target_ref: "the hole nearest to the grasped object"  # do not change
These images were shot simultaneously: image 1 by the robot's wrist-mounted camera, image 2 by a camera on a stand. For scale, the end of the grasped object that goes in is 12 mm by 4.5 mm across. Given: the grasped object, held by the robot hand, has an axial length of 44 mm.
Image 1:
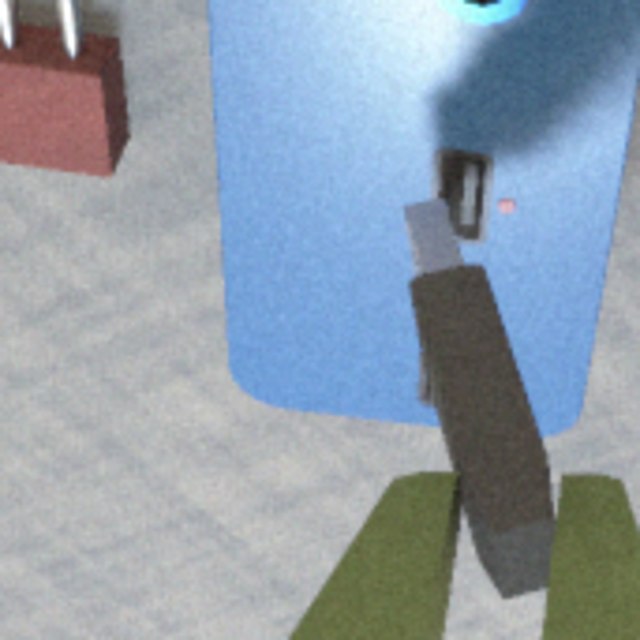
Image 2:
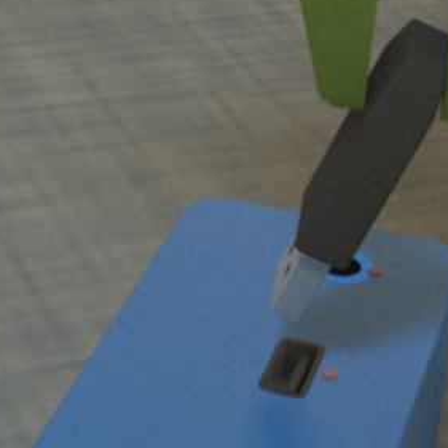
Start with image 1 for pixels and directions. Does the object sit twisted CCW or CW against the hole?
It sits twisted 9° CCW.

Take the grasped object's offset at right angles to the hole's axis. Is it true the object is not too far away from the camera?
Yes

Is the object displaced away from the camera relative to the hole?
No

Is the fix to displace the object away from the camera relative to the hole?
Yes

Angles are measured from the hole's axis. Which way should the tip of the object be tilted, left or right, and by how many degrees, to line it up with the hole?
Right, 20 degrees

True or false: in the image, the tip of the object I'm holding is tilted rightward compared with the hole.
False

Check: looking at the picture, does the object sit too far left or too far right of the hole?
Too far left

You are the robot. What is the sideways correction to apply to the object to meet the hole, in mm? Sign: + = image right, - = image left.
+2.6 mm
